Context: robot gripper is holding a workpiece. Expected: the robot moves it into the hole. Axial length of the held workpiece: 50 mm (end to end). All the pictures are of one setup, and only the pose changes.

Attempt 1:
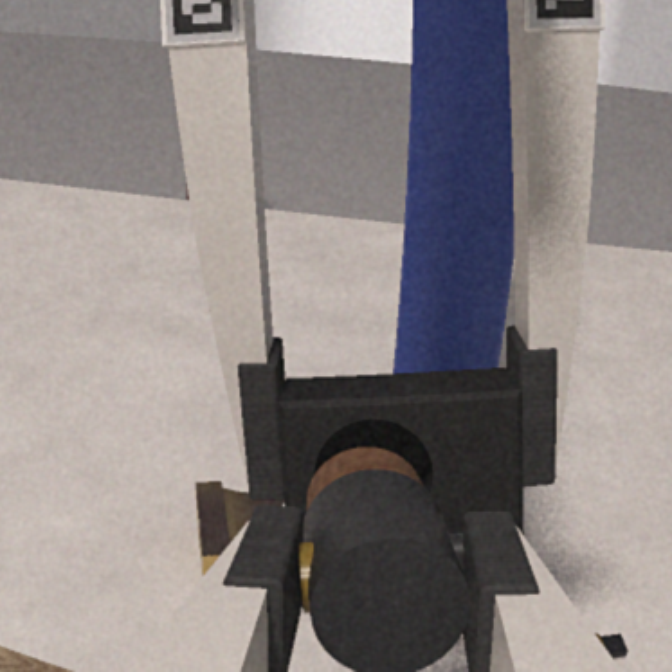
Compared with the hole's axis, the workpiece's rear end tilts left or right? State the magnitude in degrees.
Right, 4 degrees
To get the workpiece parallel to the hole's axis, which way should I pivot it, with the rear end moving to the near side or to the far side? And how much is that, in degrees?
Near side, 1 degree
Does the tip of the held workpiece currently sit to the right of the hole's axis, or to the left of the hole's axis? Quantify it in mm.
Left, 1.9 mm
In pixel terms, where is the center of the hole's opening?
x=373, y=475
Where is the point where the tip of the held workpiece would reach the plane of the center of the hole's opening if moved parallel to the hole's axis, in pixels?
x=365, y=487
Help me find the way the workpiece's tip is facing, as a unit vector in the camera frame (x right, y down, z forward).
[-0.09, -0.02, 1.00]

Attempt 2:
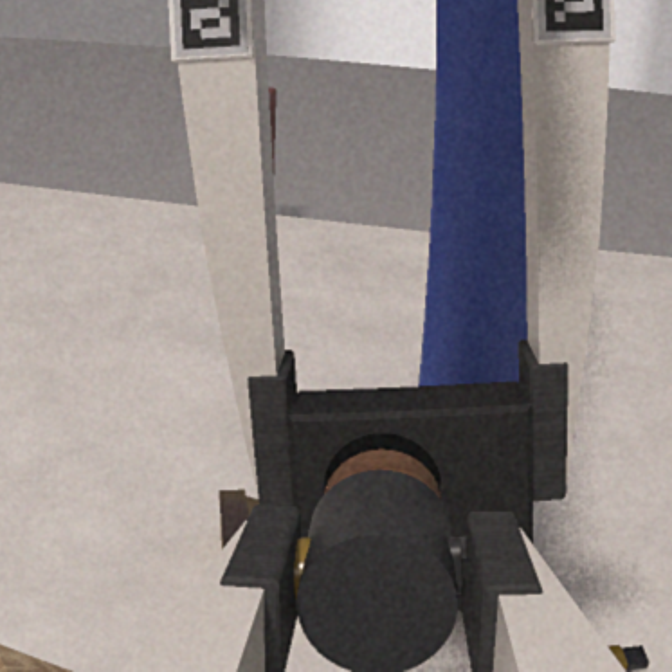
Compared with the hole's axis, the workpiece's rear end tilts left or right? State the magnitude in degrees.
0 degrees
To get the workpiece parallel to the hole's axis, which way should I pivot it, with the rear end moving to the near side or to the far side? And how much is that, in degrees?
0 degrees
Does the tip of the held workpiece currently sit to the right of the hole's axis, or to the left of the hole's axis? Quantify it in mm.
Right, 0.1 mm
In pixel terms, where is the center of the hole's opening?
x=382, y=489
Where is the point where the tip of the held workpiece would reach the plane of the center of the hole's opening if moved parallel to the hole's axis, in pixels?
x=383, y=491
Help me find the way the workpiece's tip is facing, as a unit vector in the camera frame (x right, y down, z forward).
[0.03, 0.00, 1.00]

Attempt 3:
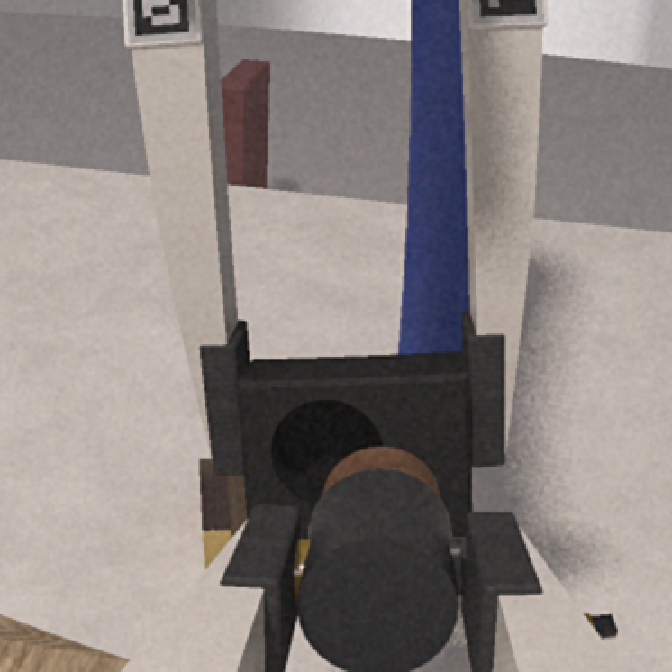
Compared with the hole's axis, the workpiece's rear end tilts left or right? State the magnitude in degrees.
0 degrees
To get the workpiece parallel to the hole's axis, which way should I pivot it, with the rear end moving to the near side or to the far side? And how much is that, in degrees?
0 degrees
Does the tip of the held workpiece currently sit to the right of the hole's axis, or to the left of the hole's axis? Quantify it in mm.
Right, 12.9 mm
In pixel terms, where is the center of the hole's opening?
x=326, y=453
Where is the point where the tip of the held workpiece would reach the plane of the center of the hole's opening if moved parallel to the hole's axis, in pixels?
x=382, y=470
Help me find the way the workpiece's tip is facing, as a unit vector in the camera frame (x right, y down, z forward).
[0.02, -0.02, 1.00]

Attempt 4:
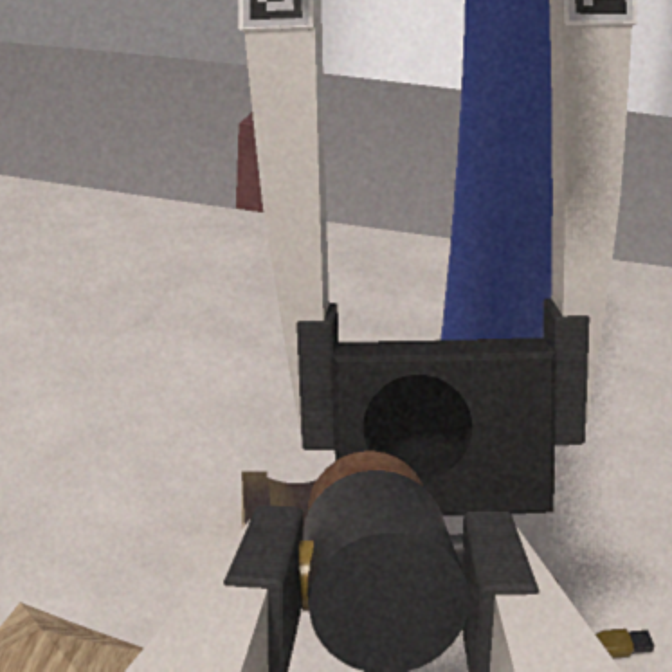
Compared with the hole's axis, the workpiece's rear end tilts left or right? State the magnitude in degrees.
Right, 6 degrees
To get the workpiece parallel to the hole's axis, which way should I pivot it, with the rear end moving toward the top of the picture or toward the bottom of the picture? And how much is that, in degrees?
Up, 1 degree
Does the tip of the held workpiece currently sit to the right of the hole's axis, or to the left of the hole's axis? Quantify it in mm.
Left, 10.5 mm
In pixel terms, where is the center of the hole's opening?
x=417, y=427
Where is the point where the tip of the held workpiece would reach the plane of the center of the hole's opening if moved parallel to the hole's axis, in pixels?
x=372, y=469
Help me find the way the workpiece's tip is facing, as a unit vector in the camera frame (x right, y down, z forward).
[-0.07, 0.02, 1.00]

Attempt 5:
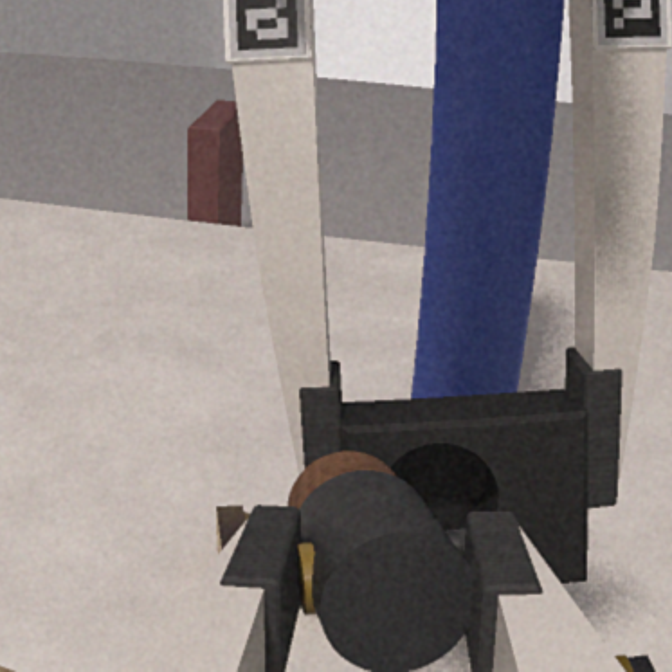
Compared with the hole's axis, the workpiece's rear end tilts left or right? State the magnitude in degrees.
Right, 10 degrees
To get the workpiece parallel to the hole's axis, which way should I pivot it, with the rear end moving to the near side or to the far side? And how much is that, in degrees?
Near side, 2 degrees
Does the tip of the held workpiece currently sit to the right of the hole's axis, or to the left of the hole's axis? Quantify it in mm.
Left, 19.3 mm
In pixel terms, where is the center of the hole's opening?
x=438, y=500
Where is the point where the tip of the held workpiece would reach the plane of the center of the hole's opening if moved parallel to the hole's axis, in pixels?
x=345, y=499
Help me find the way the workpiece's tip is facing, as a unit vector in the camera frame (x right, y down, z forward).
[-0.20, 0.01, 0.98]

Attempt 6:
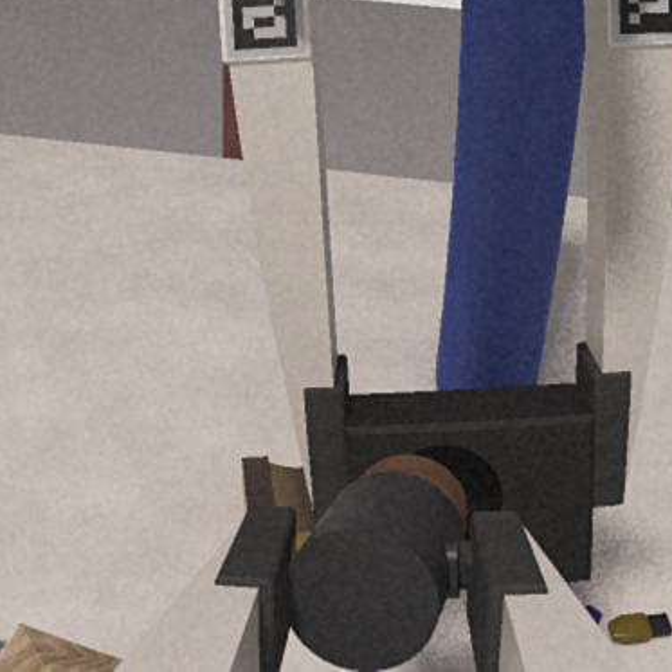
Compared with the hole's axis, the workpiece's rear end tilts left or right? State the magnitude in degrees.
Left, 9 degrees
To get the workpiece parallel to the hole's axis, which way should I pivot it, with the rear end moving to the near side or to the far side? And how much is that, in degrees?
Far side, 7 degrees
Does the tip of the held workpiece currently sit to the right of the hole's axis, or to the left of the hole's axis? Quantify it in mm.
Left, 6.9 mm
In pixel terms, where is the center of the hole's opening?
x=442, y=501
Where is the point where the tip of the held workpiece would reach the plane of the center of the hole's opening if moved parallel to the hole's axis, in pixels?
x=409, y=501
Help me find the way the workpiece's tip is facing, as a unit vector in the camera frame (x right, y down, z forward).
[0.19, 0.04, 0.98]
